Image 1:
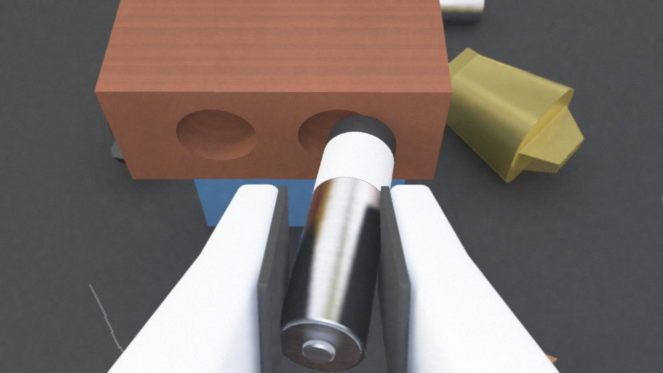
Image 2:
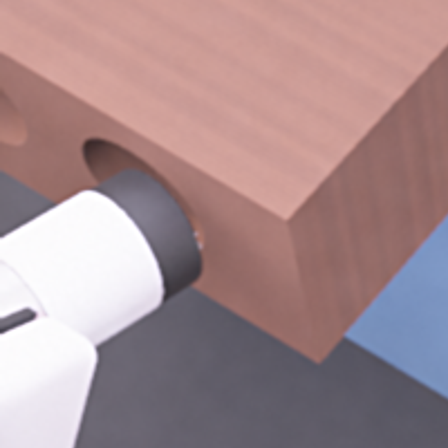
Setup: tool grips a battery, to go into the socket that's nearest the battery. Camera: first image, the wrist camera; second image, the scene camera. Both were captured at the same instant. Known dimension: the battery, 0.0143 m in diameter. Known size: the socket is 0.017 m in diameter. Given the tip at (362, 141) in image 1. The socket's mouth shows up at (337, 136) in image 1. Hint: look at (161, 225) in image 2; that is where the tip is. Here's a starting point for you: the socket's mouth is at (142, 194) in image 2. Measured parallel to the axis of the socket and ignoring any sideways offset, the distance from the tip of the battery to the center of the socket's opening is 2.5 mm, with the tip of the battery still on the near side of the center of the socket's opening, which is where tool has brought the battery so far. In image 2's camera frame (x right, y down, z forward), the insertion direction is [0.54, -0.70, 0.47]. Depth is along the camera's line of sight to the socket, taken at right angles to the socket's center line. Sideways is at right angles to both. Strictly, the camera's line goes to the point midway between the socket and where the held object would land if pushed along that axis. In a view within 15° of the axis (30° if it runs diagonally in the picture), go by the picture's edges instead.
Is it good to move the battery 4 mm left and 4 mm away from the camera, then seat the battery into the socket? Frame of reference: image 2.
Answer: Not yet. Swing the battery's tail end 14° right and 5° away from the camera, pivoting on its tip. Then make that move, and slide it straight in.
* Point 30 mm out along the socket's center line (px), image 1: (338, 262)
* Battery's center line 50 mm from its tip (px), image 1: (319, 347)
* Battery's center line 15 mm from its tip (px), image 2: (47, 294)
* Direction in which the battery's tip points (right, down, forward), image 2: [0.65, -0.49, 0.58]
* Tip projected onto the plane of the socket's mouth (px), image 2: (176, 209)
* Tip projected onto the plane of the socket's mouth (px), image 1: (362, 132)
